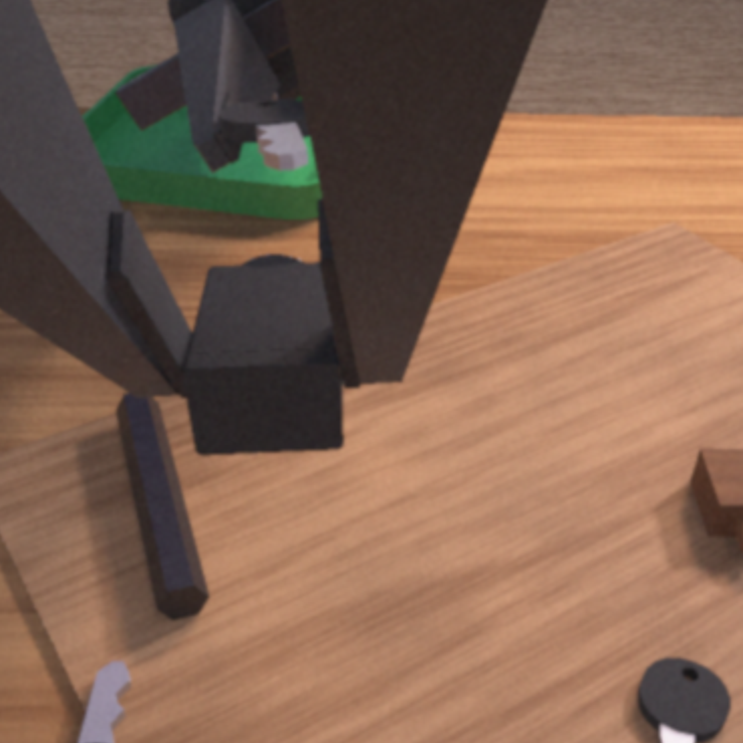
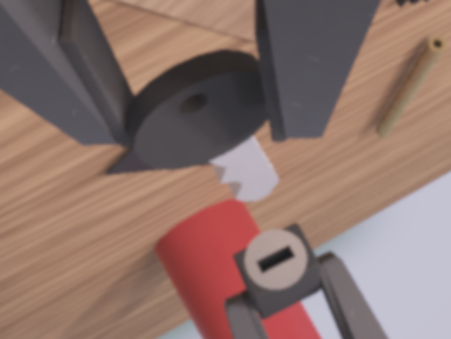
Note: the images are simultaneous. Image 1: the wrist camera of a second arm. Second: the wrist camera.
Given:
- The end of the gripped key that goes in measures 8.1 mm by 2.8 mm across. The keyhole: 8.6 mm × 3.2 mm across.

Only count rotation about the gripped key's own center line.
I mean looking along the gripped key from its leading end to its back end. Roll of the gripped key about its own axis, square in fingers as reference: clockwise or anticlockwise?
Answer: clockwise
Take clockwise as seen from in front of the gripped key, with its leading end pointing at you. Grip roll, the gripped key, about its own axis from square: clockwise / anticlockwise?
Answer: clockwise
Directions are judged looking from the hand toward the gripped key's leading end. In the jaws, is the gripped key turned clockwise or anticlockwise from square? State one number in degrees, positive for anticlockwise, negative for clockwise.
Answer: 25.8
